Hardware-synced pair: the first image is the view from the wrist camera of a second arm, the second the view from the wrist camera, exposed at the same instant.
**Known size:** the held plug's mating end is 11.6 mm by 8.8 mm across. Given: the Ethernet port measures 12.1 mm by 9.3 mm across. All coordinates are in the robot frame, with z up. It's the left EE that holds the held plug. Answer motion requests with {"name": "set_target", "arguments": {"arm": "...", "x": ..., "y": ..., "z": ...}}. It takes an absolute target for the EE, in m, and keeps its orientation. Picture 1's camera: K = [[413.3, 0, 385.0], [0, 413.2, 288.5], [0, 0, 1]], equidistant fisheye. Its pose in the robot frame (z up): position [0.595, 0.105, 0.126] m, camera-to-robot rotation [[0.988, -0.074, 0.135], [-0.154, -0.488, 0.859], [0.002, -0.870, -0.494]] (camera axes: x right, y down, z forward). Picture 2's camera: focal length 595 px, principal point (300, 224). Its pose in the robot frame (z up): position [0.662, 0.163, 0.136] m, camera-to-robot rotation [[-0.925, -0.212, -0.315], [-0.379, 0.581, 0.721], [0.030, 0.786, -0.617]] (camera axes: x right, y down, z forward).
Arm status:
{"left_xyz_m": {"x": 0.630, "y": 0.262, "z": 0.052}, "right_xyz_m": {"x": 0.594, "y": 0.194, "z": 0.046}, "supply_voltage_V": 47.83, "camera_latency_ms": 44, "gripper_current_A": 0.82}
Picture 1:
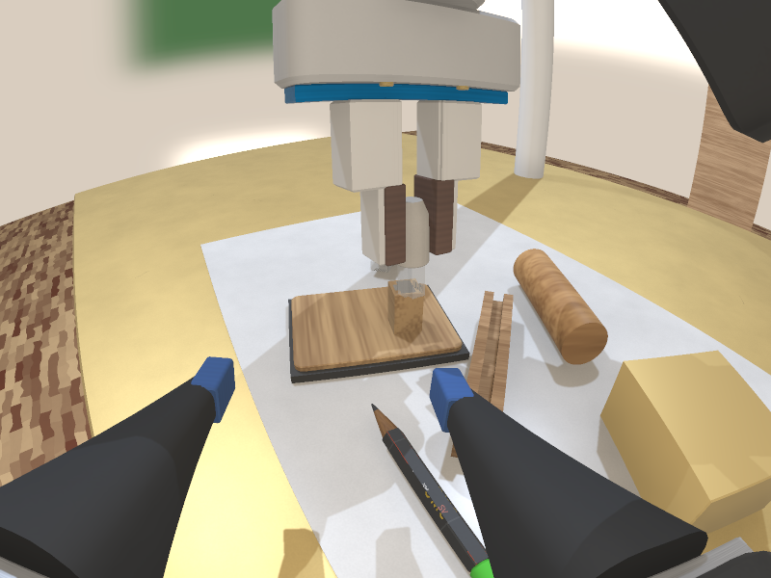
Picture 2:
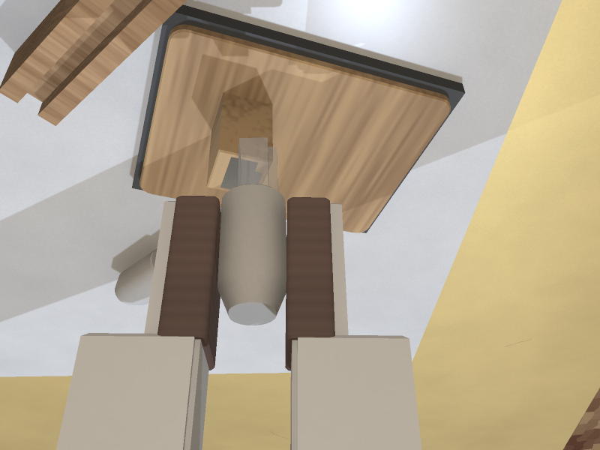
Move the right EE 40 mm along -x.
{"name": "set_target", "arguments": {"arm": "right", "x": 0.554, "y": 0.194, "z": 0.046}}
